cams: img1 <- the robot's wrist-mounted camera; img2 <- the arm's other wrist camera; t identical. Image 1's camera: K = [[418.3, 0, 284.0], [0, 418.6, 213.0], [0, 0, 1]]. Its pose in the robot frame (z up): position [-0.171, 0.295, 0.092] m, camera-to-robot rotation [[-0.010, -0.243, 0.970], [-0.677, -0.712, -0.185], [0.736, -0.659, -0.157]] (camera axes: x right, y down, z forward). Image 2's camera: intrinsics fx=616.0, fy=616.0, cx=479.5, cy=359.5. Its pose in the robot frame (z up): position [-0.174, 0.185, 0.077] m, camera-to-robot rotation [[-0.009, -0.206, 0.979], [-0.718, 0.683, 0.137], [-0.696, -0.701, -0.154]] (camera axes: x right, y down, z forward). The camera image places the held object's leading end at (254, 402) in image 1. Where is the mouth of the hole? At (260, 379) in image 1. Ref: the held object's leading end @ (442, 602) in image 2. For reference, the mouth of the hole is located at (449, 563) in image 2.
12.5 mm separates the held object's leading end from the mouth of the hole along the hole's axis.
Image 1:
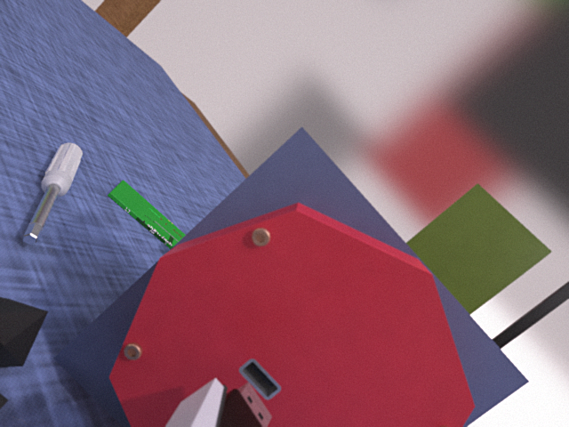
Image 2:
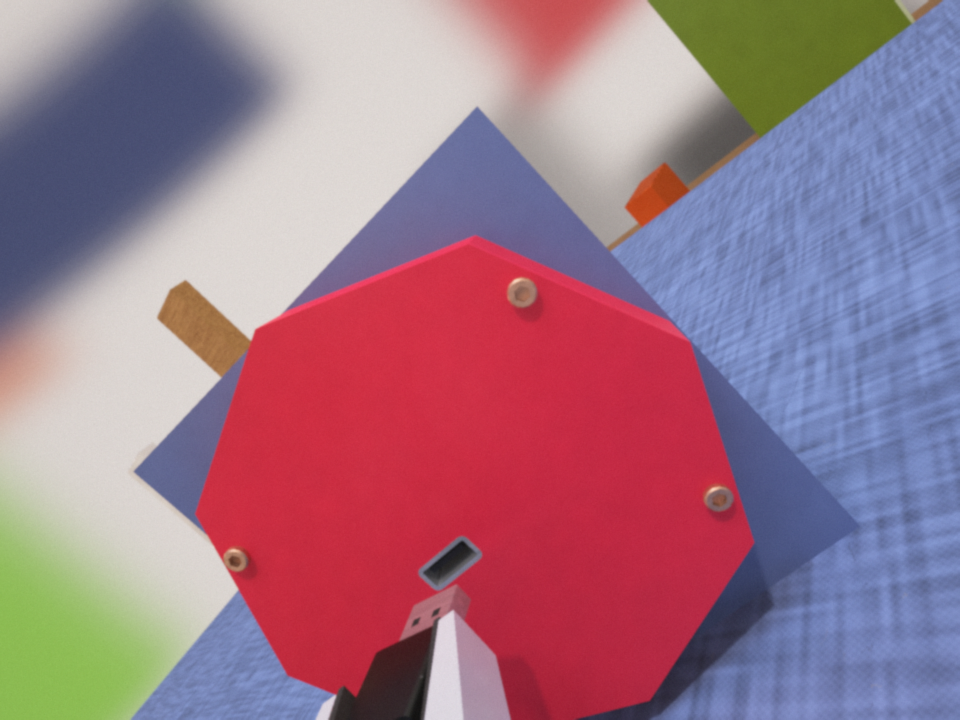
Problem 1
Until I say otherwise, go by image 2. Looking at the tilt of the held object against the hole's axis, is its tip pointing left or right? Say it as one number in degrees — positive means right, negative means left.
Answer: +7
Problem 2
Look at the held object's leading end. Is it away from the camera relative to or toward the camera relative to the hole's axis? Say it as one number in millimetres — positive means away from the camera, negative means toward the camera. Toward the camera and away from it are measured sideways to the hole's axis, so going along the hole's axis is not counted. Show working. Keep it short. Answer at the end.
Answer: Image 2: tip at (442, 602), hole at (449, 563)
Image 1: tip at (254, 402), hole at (260, 379)
Let g be the gap along the axis, d the offset away from image 2's camera, and s the offset to the right in image 2
s ≈ 0.0 mm
In image 2 it looks 7.3 mm out along the axis: 0.58 g + 0.81 d = 7.3
In image 1 it looks 0.0 mm across the axis (right is positive): -1.0 d = 0.0
Solving: g = 12.6 mm, d = 0.0 mm
So: 0.0
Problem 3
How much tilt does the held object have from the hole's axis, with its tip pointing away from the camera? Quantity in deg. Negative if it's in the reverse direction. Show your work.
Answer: If it were straight, the held object would be seen about 39° from end-on
It's seen about 49° from end-on
Its rear end leans 49 - 39 = 10° away from the camera, so its tip points toward the camera
So: -10
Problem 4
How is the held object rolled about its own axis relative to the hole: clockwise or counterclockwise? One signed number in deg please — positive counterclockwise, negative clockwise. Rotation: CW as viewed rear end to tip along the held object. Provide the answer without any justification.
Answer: -5
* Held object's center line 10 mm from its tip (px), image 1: (244, 419)
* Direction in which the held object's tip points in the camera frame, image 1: [0.21, 0.00, 0.98]
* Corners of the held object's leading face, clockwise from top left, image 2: (413, 605), (457, 583), (472, 599), (428, 620)
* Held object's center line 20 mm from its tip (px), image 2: (408, 693)
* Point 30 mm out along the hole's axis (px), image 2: (428, 670)
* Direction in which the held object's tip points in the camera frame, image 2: [0.22, -0.41, 0.88]
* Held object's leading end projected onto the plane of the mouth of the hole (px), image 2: (449, 563)
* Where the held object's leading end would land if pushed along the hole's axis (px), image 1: (260, 379)
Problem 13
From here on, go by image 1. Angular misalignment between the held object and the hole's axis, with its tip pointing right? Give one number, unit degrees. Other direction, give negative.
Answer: +10
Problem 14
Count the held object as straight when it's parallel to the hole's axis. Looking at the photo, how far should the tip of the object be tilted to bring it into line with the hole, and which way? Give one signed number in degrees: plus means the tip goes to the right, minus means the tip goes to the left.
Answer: -10°
